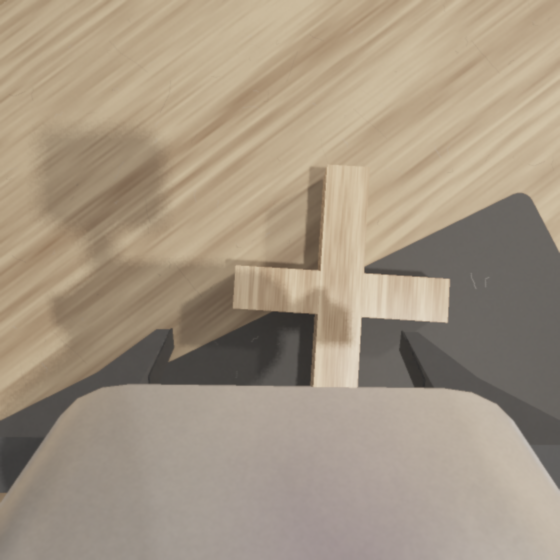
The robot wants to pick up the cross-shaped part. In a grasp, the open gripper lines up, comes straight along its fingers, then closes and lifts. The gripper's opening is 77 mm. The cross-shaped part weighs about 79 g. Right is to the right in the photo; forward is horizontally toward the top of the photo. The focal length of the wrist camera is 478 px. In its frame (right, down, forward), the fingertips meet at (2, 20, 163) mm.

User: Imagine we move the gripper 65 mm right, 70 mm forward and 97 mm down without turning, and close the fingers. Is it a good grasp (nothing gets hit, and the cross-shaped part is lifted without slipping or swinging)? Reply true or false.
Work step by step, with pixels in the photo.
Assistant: Open fingertips: (334, 197) and (475, 198)
Their height above the table: 12 mm
Way in: a finger hits the cross-shaped part at (335, 211).
Answer: false
